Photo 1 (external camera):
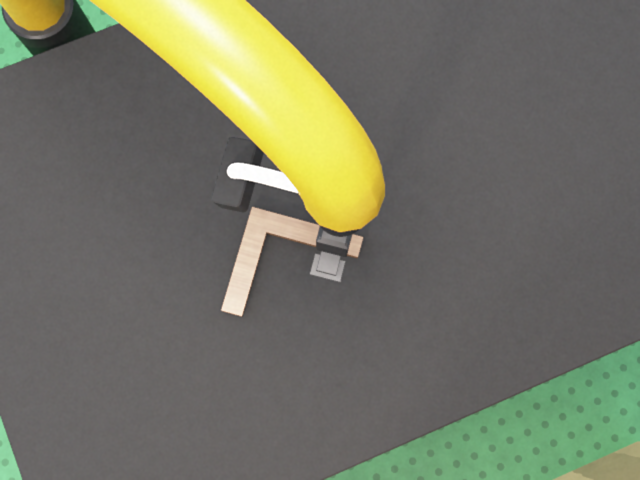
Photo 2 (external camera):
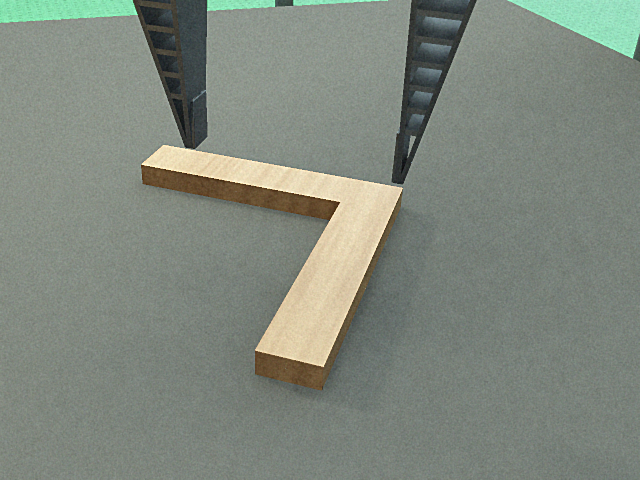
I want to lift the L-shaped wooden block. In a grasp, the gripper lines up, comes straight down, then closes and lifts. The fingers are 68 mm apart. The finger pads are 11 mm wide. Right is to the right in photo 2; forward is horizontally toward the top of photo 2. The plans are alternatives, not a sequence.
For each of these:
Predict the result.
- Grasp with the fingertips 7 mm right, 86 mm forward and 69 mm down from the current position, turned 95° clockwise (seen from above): It's held firmly, and lifts cleanly.
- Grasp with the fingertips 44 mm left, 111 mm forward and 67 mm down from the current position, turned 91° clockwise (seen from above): It's held firmly, and lifts cleanly.
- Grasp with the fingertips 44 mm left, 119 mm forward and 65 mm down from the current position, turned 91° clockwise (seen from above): It's held firmly, and lifts cleanly.
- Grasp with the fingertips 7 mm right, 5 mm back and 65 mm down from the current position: It's held firmly, and lifts cleanly.
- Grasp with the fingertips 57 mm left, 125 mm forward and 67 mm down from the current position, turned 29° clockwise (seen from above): A finger hits the L-shaped wooden block on the way in.
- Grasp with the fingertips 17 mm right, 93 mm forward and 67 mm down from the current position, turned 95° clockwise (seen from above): It's held firmly, and lifts cleanly.
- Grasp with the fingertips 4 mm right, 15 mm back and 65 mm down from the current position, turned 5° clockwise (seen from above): It's held firmly, and lifts cleanly.
